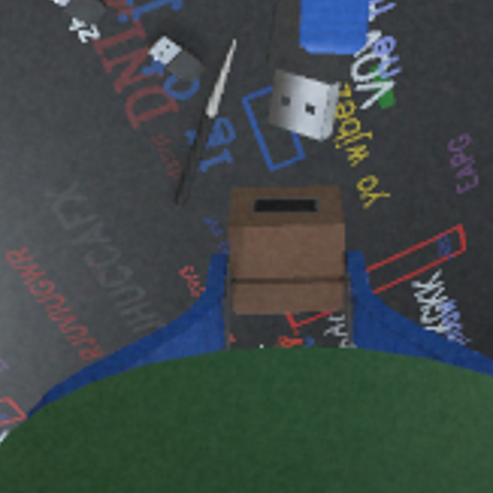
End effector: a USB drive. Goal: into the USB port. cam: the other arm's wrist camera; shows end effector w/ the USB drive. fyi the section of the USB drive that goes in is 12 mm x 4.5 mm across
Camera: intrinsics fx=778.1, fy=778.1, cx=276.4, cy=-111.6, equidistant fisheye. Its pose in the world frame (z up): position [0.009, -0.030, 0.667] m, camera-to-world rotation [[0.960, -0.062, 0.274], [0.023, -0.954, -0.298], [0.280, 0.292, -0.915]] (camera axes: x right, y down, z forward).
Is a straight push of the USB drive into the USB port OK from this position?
Not yet. Swing the USB drive's back end 9° to the left and 4° toward the viewer, pivoting on its tip. Turn it 30° anticlockwise, as seen from its back end. Move the USB drive 3 mm to the left and 2 mm away from the viewer. Then push it straight in.
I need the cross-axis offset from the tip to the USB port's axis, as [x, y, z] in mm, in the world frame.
[-2.2, -0.4, -2.3]
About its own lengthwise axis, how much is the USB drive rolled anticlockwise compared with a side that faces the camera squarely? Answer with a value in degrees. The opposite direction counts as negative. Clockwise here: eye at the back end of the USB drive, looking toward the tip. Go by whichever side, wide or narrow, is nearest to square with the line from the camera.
-25
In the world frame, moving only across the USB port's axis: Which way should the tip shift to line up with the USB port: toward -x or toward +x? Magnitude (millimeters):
-x, 2 mm
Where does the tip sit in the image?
[298, 129]
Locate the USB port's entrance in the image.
[286, 205]
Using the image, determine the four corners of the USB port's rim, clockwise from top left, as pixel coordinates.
[255, 200], [315, 199], [316, 211], [255, 212]
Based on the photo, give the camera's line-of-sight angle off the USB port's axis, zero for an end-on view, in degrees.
58°
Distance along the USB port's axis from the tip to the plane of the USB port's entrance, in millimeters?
19 mm
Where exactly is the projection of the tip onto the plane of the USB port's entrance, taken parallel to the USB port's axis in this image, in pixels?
[299, 209]
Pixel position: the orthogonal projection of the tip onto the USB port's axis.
[284, 125]
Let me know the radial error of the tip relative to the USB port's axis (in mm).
3 mm
